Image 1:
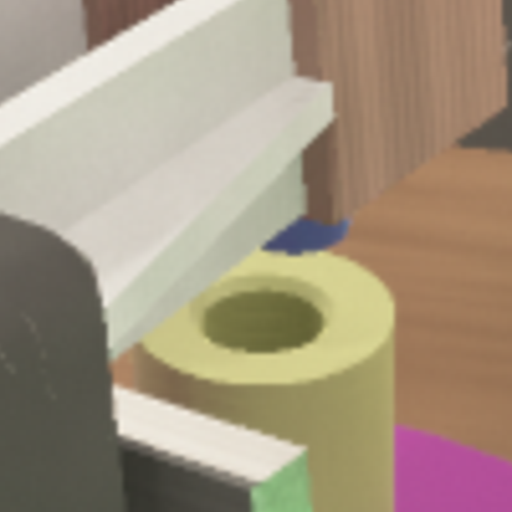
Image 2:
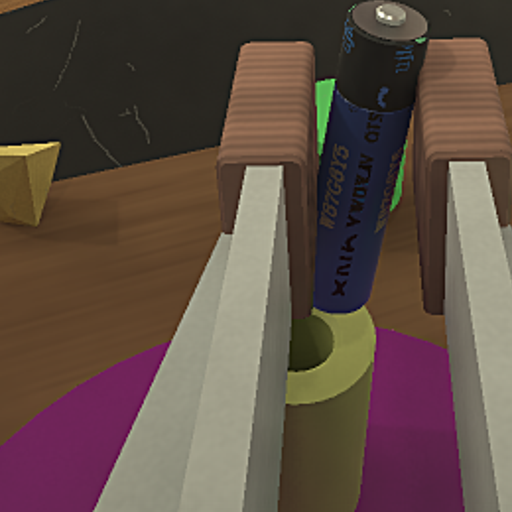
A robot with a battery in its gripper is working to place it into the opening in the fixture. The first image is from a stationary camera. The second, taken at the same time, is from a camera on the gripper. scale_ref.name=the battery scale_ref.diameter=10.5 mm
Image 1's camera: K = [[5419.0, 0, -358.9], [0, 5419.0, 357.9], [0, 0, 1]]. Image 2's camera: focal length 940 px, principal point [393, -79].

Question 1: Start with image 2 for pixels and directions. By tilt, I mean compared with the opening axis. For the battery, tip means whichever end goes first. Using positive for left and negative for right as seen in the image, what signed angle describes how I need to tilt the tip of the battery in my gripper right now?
-6°

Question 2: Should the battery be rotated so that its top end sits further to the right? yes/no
no

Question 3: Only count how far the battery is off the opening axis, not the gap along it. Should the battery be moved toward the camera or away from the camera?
away from the camera

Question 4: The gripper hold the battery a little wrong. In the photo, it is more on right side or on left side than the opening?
Right side
